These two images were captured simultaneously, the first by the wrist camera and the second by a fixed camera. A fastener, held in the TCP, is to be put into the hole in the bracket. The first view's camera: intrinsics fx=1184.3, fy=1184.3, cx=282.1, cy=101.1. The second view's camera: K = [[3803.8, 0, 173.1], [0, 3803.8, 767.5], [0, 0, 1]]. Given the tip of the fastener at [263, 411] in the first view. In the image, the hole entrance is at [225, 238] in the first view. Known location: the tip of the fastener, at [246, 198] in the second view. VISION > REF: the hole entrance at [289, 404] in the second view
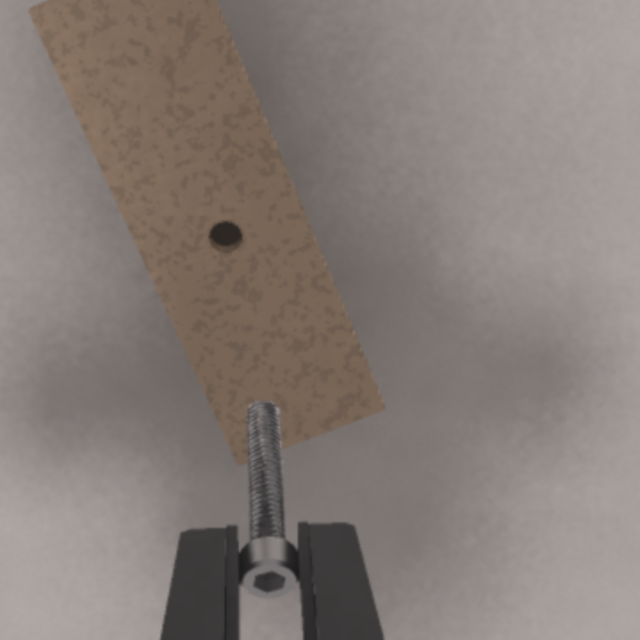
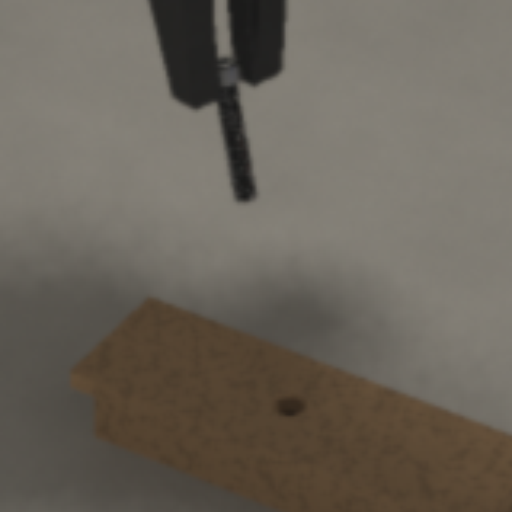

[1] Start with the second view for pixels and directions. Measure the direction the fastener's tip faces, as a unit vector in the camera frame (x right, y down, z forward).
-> [0.18, 0.86, 0.48]
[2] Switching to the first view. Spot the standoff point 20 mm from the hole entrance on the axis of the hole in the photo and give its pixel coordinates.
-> [225, 292]
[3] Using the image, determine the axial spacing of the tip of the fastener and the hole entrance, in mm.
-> 39.1
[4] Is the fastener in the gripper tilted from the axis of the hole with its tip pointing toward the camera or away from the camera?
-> toward
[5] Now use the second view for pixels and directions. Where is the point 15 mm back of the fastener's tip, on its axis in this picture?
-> [229, 109]
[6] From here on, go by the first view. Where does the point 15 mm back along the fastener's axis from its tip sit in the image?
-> [267, 517]
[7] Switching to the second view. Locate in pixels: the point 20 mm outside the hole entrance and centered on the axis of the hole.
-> [291, 306]
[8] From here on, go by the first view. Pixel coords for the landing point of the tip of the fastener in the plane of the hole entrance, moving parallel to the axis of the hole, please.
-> [255, 281]
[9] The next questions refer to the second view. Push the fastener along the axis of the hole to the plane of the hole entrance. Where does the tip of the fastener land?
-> [243, 392]
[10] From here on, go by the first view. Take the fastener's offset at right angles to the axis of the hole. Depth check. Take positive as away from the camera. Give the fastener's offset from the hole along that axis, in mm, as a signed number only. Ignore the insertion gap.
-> +6.9
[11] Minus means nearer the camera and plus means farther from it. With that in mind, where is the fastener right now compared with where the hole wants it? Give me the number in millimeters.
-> +6.9 mm
